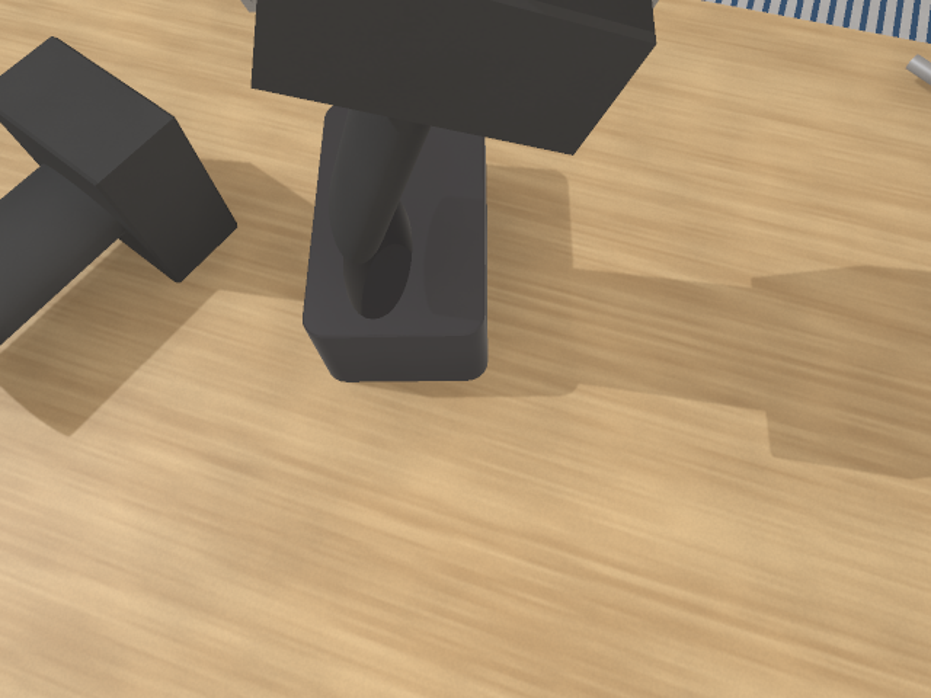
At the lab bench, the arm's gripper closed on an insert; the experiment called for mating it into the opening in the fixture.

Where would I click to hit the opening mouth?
(377, 252)

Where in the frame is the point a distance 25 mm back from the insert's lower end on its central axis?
(378, 141)

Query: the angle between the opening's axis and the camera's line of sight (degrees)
33.2

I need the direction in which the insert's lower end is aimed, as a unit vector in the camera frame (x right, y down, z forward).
[-0.30, 0.35, 0.89]

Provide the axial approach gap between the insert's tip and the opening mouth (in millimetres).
23.3

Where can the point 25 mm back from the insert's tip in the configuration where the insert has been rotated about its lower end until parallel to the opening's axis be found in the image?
(341, 133)

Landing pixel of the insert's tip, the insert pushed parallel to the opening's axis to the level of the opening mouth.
(374, 244)

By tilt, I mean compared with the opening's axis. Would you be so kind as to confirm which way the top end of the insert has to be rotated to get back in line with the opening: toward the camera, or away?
Away

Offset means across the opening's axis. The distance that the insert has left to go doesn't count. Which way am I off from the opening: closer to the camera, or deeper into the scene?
Deeper into the scene.

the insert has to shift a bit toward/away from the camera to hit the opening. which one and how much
toward, 2.9 mm

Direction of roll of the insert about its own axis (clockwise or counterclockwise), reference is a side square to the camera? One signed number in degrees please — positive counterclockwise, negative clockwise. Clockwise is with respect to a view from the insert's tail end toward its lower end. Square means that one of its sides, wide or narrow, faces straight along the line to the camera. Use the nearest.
12.1

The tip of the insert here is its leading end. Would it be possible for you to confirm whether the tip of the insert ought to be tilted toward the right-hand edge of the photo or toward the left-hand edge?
It ought to be tilted toward the right-hand edge.

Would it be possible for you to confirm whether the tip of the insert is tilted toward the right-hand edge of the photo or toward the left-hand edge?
It is tilted toward the left-hand edge.
